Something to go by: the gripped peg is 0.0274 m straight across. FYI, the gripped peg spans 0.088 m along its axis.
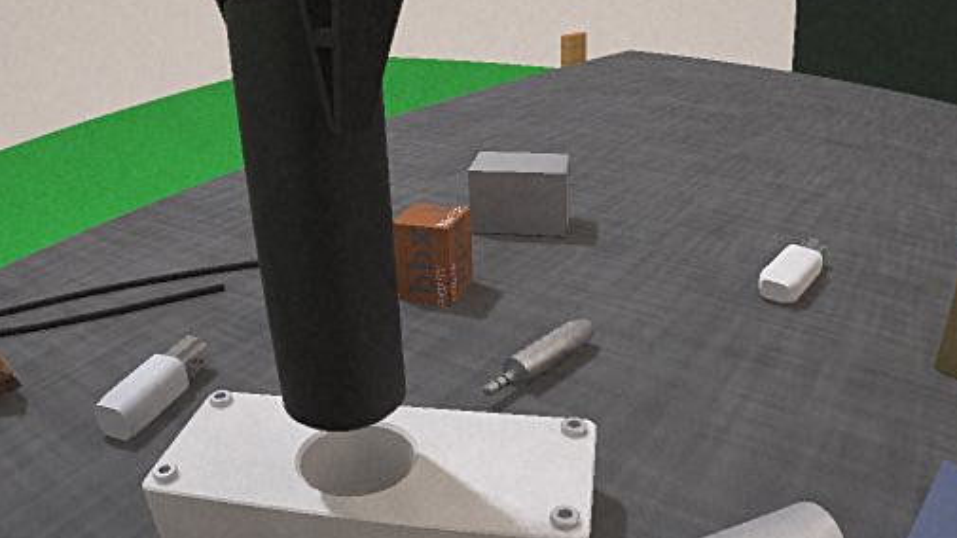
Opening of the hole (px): (356, 455)
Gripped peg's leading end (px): (345, 400)
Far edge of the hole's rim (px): (351, 422)
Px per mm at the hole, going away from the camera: 2.6
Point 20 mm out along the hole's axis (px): (346, 384)
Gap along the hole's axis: 17.2 mm
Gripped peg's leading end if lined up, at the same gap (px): (348, 394)
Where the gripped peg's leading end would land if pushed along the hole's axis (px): (353, 461)
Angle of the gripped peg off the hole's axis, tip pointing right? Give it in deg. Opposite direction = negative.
0
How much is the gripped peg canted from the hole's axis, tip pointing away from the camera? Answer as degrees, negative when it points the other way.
0
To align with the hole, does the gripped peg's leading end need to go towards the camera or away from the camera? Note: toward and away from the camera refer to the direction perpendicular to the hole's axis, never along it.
Away
